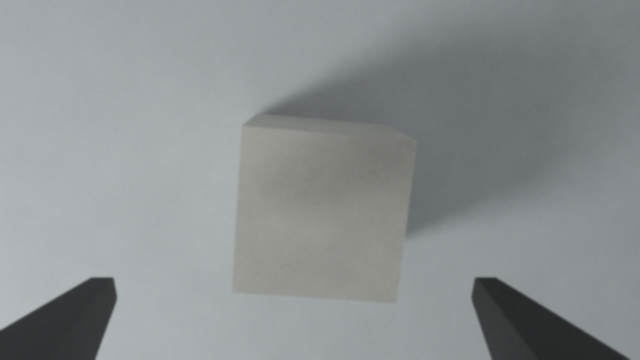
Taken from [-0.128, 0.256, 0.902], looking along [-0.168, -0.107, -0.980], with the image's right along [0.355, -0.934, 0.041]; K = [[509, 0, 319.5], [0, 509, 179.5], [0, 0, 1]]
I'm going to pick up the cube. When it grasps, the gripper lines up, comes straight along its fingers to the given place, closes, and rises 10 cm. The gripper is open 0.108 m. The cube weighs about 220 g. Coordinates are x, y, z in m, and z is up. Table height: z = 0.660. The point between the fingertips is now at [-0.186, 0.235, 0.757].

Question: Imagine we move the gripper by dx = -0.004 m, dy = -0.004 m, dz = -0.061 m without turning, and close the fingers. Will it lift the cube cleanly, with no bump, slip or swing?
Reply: Yes

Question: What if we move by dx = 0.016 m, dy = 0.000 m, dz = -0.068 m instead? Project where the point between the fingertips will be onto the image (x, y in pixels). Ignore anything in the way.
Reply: [310, 191]

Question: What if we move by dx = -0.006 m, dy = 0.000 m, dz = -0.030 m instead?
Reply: [291, 269]

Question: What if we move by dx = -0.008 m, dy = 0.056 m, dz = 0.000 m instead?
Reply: [108, 250]

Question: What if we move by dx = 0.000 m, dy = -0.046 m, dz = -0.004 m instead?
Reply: [432, 328]

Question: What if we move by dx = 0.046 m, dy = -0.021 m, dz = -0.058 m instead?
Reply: [386, 145]

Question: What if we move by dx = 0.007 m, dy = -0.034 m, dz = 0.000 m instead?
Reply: [407, 300]

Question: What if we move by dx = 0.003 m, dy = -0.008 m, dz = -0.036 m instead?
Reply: [320, 247]

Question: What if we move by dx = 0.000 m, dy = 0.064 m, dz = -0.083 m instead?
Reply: [164, 167]
